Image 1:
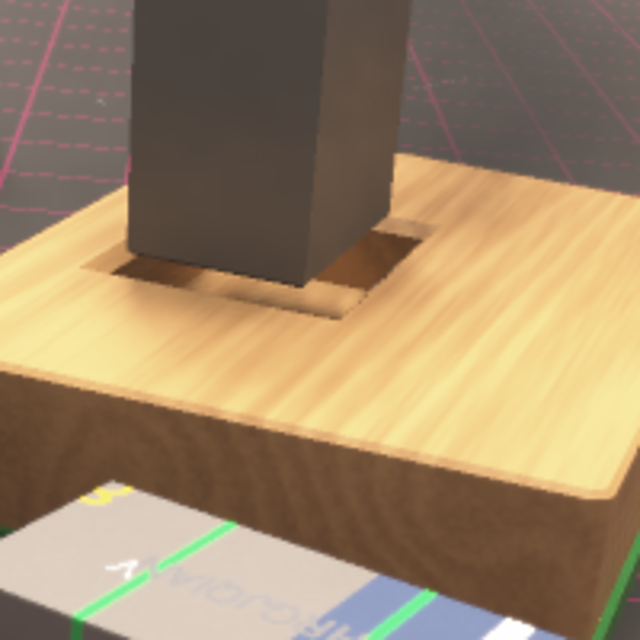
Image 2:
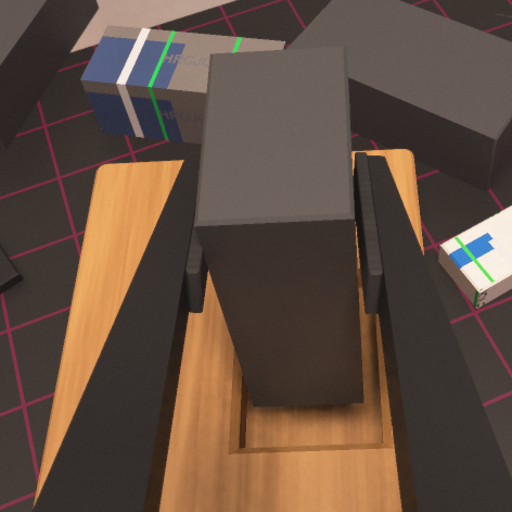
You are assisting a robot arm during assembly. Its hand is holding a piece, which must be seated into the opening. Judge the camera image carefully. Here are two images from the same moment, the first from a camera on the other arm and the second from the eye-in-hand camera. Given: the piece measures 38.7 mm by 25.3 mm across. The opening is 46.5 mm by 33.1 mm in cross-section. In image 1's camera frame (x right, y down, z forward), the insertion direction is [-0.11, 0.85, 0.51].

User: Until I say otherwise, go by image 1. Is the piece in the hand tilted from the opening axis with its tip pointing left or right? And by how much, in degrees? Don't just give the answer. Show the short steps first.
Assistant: Tip at (264, 236)
30 mm back along its center line: (280, 13)
If it were straight, that would be at (280, 14)
The difference has a component of 0.2 px left
At about 7.55 px/mm, that's 0.2 / 7.55 = 0.0 mm
Its top leans asin(0.0 / 30) = 0° that way
=> 0 deg
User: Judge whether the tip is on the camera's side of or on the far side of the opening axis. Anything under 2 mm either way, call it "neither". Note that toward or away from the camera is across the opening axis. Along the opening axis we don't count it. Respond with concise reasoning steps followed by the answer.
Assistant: Image 1: tip at (264, 236), opening at (272, 245)
Image 2: tip at (308, 330), opening at (309, 348)
Let g be the gap along the axis, d the offset away from image 1's camera, and s the offset to the right in image 1
s ≈ -1.2 mm
In image 1 it looks 1.2 mm out along the axis: 0.96 g + 0.29 d = 1.2
In image 2 it looks 4.3 mm out along the axis: 0.44 g - 0.88 d - 0.16 s = 4.3
Solving: g = 2.3 mm, d = -3.5 mm
=> camera's side
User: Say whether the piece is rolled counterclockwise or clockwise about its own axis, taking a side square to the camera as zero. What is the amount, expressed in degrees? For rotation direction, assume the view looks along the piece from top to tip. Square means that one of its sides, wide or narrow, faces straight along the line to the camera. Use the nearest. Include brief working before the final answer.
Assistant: Across its tip, its midline runs from (185, 220) to (345, 251)
Square to the camera, that would run from (179, 228) to (349, 243)
So it's rolled about 19° clockwise
=> clockwise, 19 deg
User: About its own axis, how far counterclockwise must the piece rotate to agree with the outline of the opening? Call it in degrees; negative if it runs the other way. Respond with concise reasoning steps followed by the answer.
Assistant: Across its tip, its midline runs from (185, 220) to (345, 251)
Matched to the opening, that would run from (185, 220) to (345, 251)
So it's rolled about 0°
=> 0
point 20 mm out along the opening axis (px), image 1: (282, 103)
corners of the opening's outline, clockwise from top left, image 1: (98, 266), (223, 187), (425, 226), (330, 314)
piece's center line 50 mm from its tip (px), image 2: (289, 211)
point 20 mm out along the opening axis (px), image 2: (302, 308)
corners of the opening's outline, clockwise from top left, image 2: (245, 269), (372, 264), (383, 439), (237, 445)
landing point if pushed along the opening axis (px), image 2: (309, 334)
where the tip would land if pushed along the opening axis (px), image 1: (263, 252)
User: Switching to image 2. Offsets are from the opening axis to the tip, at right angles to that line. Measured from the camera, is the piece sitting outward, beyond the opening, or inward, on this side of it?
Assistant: Outward
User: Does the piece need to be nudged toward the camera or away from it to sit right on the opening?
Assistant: Toward it
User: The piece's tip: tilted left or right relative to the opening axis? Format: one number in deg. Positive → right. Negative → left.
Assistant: 0
